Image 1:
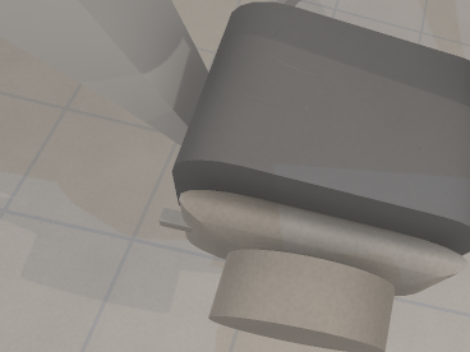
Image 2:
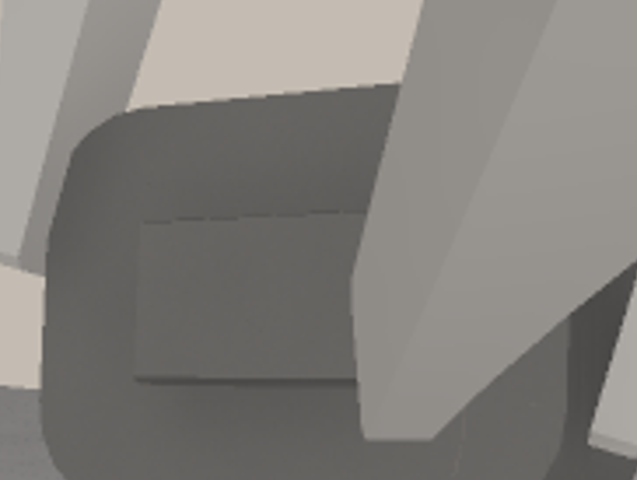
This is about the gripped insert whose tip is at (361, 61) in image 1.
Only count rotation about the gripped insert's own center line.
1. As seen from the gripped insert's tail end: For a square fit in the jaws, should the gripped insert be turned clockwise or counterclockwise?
counterclockwise
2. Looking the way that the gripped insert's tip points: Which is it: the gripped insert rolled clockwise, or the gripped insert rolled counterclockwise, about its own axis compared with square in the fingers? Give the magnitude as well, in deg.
clockwise, 16 deg
